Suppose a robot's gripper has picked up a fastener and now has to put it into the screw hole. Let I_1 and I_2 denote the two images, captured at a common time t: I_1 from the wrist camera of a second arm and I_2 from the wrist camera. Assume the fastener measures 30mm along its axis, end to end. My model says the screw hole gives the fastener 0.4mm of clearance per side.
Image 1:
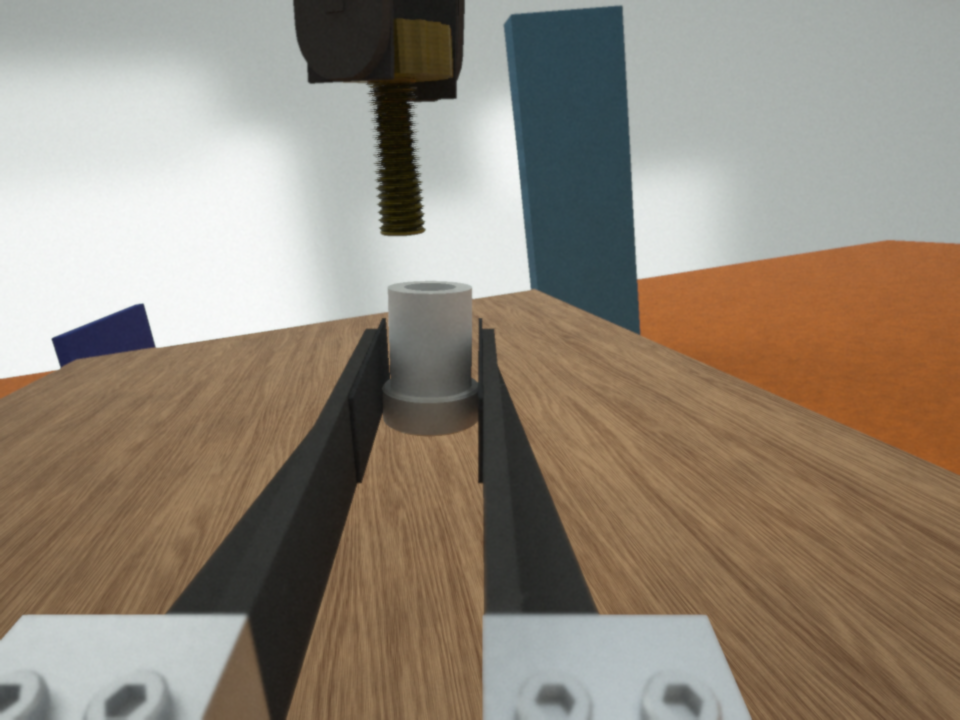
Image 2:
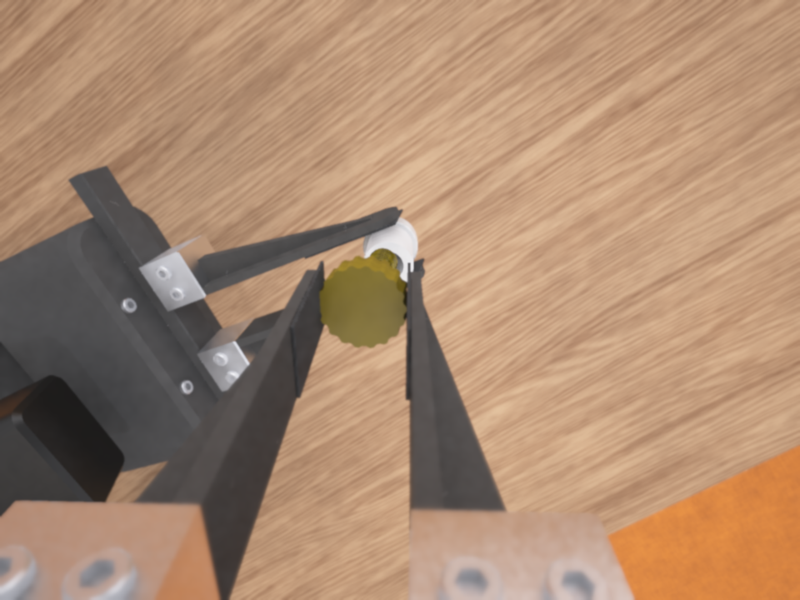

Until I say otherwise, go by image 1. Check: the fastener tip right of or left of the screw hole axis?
left

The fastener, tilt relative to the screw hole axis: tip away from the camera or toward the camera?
away

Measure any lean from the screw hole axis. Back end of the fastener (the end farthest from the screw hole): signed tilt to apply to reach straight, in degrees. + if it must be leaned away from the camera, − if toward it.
5°

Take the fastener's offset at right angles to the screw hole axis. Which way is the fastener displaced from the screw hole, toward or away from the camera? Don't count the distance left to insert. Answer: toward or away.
away

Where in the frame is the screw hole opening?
(430, 286)

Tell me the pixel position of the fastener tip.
(403, 232)

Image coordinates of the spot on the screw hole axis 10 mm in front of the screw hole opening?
(429, 226)

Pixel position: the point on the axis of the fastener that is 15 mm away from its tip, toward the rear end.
(395, 137)

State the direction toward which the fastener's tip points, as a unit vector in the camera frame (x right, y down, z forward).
[0.03, 0.93, 0.36]

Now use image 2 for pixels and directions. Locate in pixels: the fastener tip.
(383, 261)

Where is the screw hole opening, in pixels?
(388, 266)

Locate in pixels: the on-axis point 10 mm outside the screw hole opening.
(386, 279)

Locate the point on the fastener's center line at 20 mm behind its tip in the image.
(370, 290)

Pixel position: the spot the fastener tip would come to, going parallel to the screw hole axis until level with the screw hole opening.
(384, 251)

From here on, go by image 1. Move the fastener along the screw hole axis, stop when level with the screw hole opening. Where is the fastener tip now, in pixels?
(404, 285)
